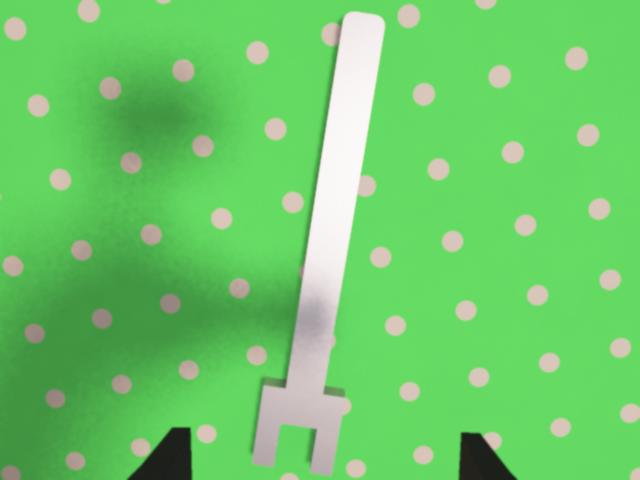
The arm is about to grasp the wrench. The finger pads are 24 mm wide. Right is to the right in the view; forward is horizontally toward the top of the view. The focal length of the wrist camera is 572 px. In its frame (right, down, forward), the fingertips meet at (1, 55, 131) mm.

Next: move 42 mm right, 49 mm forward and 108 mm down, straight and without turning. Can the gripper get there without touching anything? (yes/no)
yes

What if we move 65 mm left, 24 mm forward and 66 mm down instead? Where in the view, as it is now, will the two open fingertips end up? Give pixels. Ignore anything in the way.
(43, 298) and (223, 301)

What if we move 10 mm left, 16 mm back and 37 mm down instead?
(189, 454) and (394, 457)

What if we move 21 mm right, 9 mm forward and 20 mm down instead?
(288, 402) and (523, 406)

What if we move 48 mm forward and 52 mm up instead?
(82, 360) and (564, 368)

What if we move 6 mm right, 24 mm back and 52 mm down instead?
(251, 454) and (439, 457)

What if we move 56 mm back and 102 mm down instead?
(254, 460) and (398, 462)

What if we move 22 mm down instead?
(212, 427) and (439, 432)
